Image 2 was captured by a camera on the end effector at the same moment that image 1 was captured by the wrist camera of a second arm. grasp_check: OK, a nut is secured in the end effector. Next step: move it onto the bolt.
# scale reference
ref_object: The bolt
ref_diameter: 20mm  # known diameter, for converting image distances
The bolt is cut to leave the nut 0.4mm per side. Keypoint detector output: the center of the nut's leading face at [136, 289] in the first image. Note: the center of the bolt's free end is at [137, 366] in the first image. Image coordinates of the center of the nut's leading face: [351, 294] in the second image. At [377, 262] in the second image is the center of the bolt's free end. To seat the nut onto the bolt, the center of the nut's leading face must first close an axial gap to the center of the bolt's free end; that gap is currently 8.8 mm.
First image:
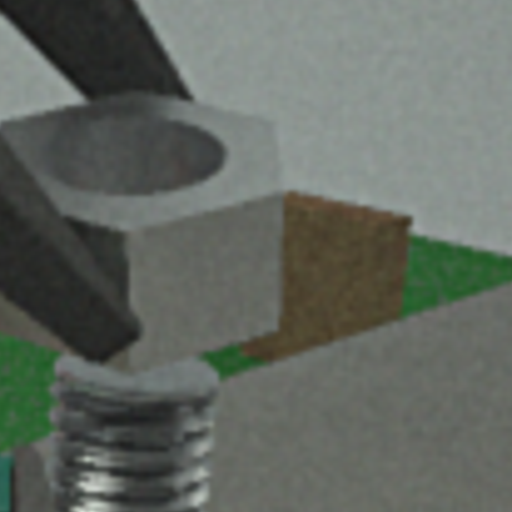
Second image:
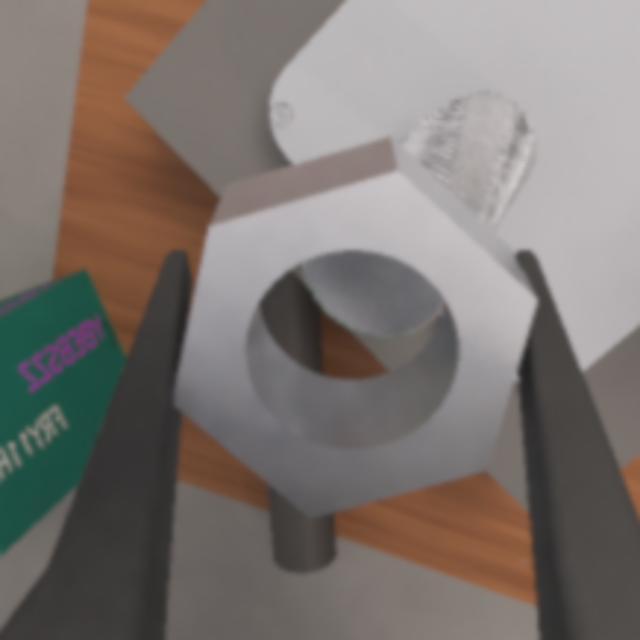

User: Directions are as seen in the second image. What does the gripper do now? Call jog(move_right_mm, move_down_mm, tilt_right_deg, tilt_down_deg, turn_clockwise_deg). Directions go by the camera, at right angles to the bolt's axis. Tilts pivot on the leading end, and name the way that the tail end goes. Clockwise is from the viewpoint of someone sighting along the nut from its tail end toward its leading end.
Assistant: jog(0.6, -1.0, -17, 0, 0)
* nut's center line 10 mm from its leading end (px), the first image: [134, 211]
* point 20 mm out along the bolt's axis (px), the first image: [151, 195]
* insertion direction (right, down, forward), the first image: [-0.05, 0.95, 0.30]
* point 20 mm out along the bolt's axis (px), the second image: [326, 319]
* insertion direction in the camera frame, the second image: [0.28, -0.24, 0.93]
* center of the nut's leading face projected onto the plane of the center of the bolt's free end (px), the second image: [372, 270]
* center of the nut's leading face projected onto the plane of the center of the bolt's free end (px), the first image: [130, 364]
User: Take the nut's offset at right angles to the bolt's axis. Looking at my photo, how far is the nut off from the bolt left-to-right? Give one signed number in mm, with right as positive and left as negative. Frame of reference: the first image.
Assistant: -0.8 mm
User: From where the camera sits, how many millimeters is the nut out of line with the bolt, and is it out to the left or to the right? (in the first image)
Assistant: 0.8 mm, to the left
